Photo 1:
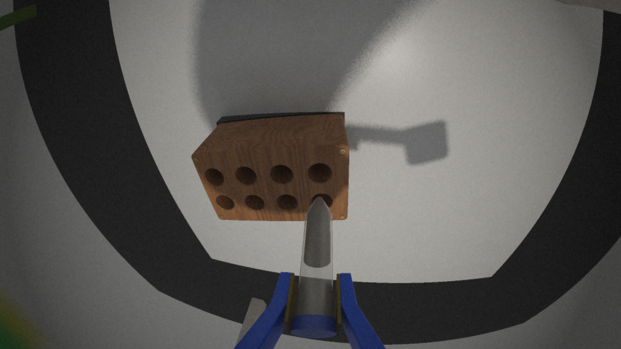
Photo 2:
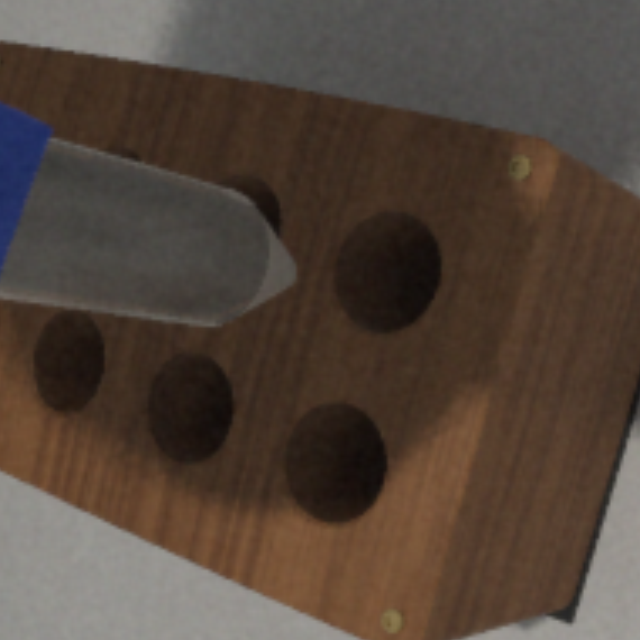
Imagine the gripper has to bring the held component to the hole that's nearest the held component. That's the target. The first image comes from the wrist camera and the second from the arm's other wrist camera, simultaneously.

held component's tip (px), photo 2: (283, 272)
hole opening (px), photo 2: (383, 271)
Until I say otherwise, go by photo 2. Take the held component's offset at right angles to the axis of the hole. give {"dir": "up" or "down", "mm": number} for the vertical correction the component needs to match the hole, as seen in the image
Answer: {"dir": "up", "mm": 3.9}
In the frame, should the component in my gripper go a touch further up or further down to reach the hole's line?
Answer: up
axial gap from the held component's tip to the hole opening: 26.8 mm
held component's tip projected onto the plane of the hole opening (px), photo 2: (377, 294)
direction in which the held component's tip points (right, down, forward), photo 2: [0.39, -0.01, 0.92]
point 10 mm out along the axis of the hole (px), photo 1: (319, 181)
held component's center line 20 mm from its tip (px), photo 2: (197, 253)
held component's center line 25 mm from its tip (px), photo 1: (318, 224)
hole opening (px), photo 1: (319, 173)
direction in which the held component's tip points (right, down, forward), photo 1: [0.05, -0.59, 0.80]
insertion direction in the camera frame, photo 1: [0.05, -0.59, 0.80]
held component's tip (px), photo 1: (319, 199)
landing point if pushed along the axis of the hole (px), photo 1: (320, 177)
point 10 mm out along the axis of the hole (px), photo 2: (351, 262)
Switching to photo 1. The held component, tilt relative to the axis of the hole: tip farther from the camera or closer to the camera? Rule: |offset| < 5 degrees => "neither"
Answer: neither
